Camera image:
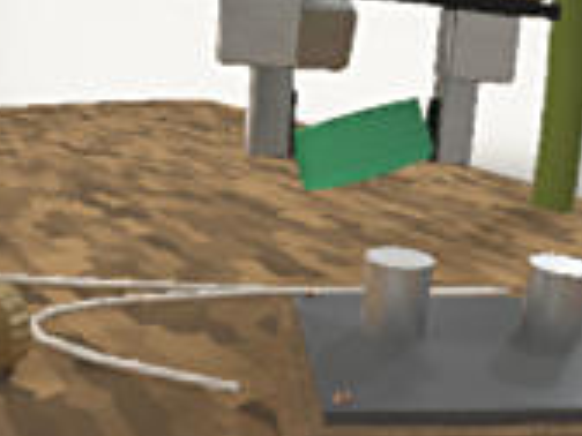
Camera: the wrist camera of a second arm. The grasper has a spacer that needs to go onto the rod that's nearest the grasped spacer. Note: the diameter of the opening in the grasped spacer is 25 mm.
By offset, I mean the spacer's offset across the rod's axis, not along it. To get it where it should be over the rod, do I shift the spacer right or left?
right
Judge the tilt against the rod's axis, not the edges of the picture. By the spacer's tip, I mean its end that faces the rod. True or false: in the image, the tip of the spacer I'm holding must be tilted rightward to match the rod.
False
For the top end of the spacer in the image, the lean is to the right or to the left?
left
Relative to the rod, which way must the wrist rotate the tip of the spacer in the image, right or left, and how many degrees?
Left, 21 degrees
